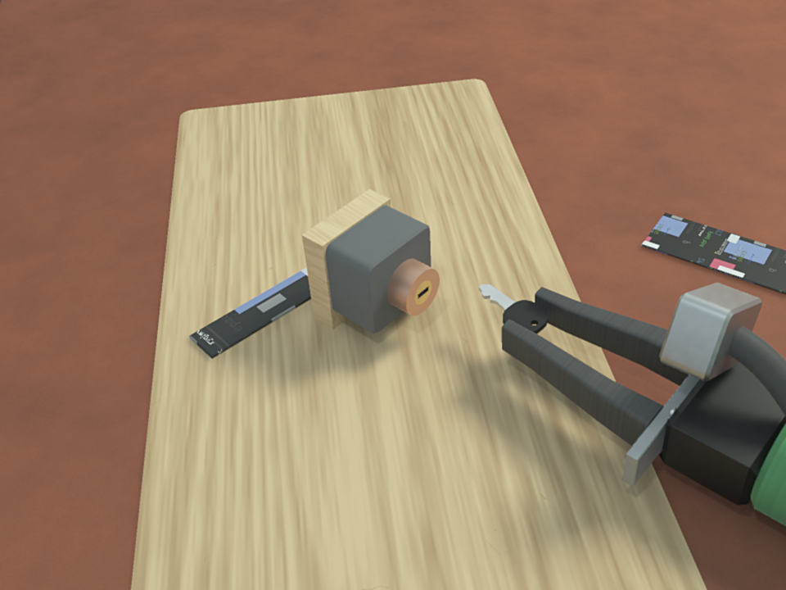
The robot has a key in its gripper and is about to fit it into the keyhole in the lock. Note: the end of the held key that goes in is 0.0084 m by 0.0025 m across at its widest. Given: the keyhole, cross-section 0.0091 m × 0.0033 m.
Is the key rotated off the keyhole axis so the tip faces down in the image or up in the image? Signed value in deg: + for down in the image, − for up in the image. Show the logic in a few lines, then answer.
Tip at [480, 287]
30 mm back along its center line: [520, 315]
If it were straight, that would be at [525, 310]
The difference has a component of 6.7 px down in the image
At about 1.88 px/mm, that's 6.7 / 1.88 = 3.6 mm
Its back end leans asin(3.6 / 30) = 7° that way, so its tip points up in the image
Answer: -7

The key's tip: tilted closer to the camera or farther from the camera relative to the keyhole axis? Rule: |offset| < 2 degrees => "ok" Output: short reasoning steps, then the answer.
If it were straight, the key would be seen about 63° from end-on
It's seen about 60° from end-on
Its back end leans 63 - 60 = 3° closer to the camera, so its tip points farther from the camera
Answer: farther

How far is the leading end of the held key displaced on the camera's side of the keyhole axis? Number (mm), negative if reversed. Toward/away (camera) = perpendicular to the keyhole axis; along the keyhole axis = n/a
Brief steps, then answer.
Tip at [480, 287], keyhole at [423, 292]
Gap along the axis ≈ 18.9 mm
Pushed straight in, it lands at [453, 273]
Its miss has a component of 18.2 px farther from the camera
Scale that way ≈ 0.88 px/mm
Offset = 18.2 / 0.88 = 20.7 mm
Answer: -20.7
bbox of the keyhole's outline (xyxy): [417, 285, 428, 299]
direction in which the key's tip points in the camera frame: [-0.65, -0.50, 0.57]
